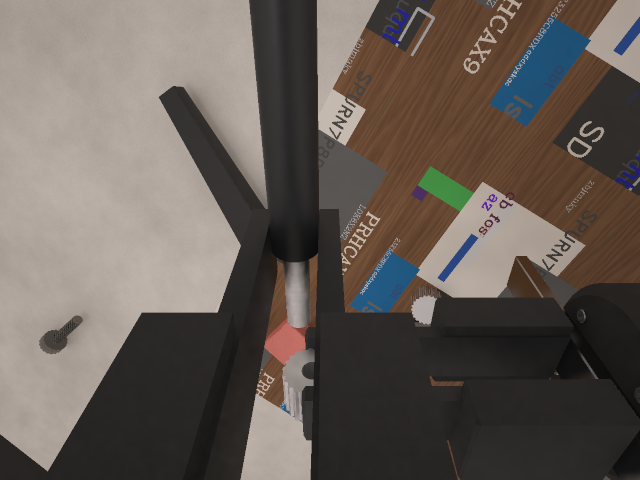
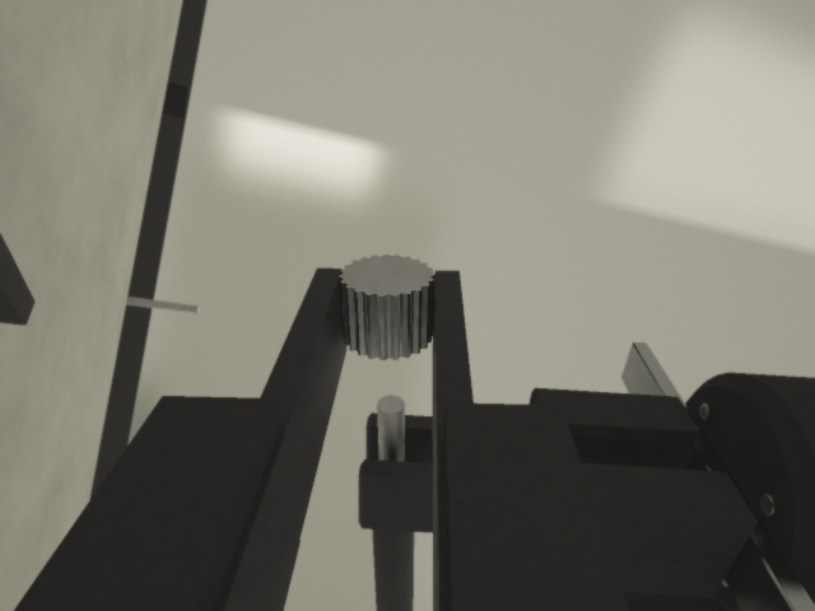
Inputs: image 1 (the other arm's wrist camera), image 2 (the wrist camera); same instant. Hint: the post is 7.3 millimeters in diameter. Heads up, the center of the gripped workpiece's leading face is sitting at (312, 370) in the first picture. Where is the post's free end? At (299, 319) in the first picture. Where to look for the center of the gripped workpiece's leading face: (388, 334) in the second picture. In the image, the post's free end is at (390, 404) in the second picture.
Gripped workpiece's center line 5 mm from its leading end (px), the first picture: (312, 379)
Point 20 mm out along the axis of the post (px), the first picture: (301, 362)
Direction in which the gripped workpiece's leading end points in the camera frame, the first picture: [0.01, -0.83, -0.55]
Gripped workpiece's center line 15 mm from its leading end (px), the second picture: (387, 276)
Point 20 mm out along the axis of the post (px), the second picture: (389, 340)
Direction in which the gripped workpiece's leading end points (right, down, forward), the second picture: [-0.01, 0.86, 0.50]
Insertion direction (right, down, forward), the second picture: [-0.01, 0.86, 0.51]
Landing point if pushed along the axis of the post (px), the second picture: (389, 413)
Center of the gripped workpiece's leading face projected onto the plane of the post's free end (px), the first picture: (311, 319)
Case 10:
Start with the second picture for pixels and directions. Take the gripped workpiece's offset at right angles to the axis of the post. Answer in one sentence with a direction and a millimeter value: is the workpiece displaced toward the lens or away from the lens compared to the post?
It is displaced 4 mm toward the lens.
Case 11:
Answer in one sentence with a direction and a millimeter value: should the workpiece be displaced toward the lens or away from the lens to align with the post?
It should be displaced 4 mm away from the lens.
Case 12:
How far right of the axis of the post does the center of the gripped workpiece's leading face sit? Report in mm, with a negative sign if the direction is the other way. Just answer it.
0
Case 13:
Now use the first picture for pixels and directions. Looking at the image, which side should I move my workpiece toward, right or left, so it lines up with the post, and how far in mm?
Left, 4 mm
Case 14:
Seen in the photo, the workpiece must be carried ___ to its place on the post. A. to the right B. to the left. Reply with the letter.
B
